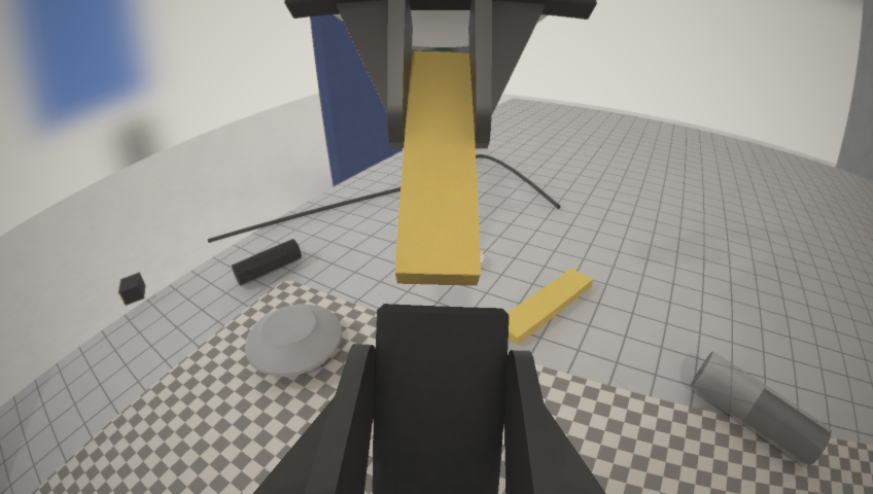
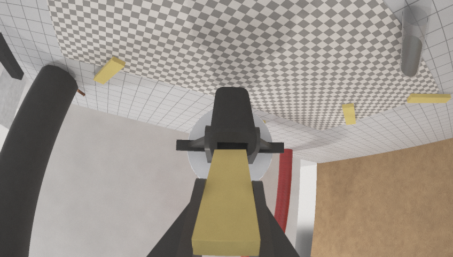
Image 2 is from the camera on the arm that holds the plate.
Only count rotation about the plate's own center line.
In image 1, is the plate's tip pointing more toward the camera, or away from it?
Toward

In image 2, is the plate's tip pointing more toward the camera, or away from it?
Away

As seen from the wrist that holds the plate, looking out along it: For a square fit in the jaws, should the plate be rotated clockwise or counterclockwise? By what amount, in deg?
2.4 degrees clockwise
